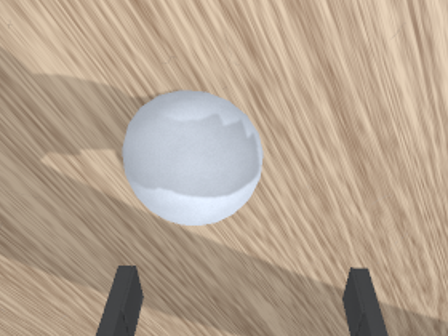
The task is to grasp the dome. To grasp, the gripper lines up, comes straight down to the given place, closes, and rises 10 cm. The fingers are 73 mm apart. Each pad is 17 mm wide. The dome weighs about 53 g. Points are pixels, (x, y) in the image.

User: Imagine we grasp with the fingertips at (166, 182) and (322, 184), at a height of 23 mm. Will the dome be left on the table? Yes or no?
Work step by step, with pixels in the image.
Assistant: Way in: a finger hits the dome at (162, 196).
Answer: Yes
